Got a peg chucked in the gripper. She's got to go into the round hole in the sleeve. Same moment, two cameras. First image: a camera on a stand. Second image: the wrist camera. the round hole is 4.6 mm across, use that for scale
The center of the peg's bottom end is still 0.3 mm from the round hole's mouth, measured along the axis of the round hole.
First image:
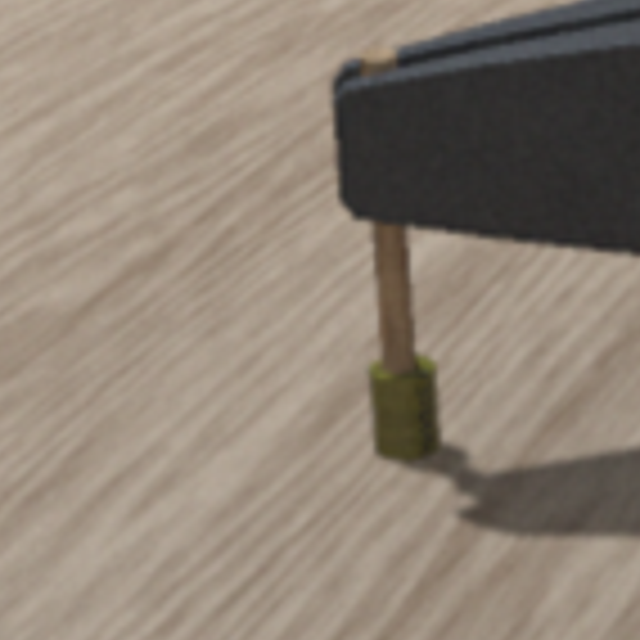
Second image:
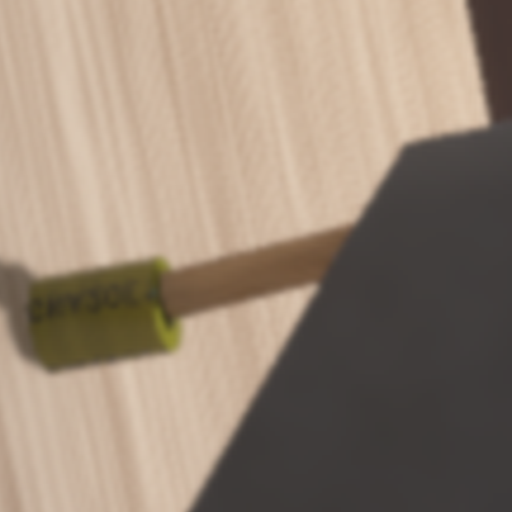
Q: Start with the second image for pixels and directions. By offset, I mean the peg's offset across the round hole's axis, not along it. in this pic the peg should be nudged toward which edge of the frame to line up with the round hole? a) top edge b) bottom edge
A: b
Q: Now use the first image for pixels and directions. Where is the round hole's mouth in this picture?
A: [402, 366]
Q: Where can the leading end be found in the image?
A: [399, 365]
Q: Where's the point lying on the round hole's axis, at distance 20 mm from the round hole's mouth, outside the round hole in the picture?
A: [392, 217]
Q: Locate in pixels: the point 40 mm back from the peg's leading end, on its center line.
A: [379, 71]
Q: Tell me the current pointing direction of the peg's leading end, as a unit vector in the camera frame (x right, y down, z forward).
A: [0.01, 0.92, 0.40]
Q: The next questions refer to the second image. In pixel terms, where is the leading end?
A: [170, 295]
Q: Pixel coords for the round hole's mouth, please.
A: [167, 304]
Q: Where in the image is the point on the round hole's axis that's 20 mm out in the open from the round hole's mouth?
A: [390, 265]
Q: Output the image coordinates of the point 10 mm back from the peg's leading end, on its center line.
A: [277, 268]
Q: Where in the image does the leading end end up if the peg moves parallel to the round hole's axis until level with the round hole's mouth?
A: [166, 296]
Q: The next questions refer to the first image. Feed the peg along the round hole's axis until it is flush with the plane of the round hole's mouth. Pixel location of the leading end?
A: [399, 368]
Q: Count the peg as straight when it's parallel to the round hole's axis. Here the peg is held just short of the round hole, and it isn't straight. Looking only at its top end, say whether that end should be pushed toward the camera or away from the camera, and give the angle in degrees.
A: Away from the camera, 5.2°
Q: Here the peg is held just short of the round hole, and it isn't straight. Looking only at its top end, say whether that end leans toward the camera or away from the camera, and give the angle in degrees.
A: Toward the camera, 5.2°
